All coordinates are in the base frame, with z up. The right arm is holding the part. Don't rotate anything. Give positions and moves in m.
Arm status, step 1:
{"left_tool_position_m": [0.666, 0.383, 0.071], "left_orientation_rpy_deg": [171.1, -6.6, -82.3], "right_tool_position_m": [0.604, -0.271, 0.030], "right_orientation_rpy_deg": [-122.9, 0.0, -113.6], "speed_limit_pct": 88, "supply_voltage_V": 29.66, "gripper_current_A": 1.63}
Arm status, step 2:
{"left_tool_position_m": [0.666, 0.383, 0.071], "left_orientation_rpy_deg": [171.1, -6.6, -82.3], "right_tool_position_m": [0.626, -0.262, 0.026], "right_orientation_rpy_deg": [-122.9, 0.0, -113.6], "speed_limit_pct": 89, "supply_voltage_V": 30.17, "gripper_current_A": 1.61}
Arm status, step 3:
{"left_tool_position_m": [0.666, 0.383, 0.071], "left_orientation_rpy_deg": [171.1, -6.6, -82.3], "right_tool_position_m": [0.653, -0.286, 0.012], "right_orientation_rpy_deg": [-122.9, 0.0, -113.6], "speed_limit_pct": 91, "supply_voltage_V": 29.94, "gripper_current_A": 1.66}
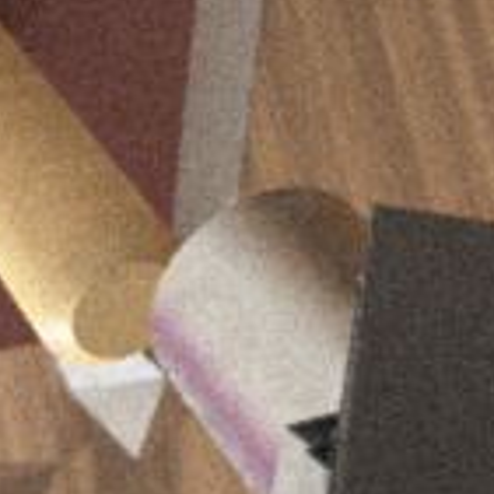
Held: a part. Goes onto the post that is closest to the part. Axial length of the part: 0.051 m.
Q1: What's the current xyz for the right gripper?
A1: [0.653, -0.286, 0.012]
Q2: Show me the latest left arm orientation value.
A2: [171.1, -6.6, -82.3]
